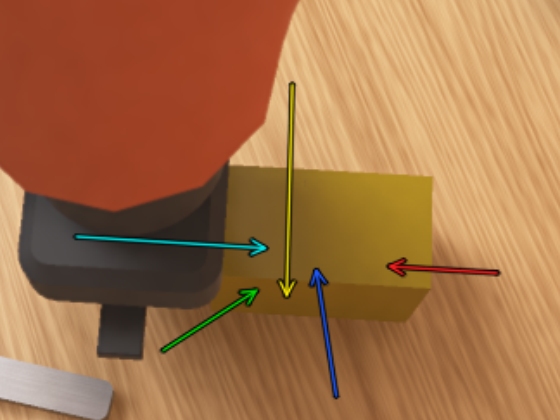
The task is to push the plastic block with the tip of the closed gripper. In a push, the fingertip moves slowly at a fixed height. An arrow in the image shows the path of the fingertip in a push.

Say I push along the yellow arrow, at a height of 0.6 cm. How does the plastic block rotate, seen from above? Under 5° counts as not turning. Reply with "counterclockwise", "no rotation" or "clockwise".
counterclockwise
